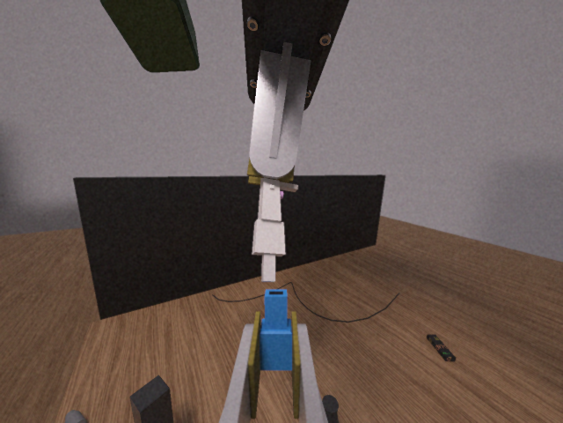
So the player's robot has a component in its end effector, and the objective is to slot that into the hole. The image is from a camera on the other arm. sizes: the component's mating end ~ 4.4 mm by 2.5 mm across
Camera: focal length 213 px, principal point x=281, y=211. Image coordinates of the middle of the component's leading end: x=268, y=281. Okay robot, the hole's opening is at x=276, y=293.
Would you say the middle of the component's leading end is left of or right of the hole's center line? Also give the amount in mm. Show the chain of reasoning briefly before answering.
Leading end at x=268, y=281, hole at x=276, y=293
Gap along the axis ≈ 1.5 mm
Pushed straight in, it lands at x=268, y=285
Its miss has a component of 7.7 px left
Scale that way ≈ 2.88 px/mm
Offset = 7.7 / 2.88 = 2.7 mm
Final answer: left, 2.7 mm
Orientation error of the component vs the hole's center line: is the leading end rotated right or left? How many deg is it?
left, 1°
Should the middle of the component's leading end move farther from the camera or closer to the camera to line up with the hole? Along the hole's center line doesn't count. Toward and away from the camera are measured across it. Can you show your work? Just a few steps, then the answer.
Leading end at x=268, y=281, hole at x=276, y=293
Gap along the axis ≈ 1.5 mm
Pushed straight in, it lands at x=268, y=285
Its miss has a component of 7.6 px farther from the camera
Scale that way ≈ 1.21 px/mm
Offset = 7.6 / 1.21 = 6.3 mm
Final answer: closer
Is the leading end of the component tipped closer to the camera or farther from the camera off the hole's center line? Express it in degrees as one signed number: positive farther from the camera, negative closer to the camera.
-27
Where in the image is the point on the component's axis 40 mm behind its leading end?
x=269, y=185
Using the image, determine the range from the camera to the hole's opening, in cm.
7.6 cm
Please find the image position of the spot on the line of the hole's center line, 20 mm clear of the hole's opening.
x=275, y=233
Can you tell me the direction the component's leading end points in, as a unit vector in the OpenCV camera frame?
[0.01, 0.92, -0.40]
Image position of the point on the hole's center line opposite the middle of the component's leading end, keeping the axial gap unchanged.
x=276, y=288
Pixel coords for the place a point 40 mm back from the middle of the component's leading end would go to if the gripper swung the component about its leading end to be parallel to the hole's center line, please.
x=267, y=169
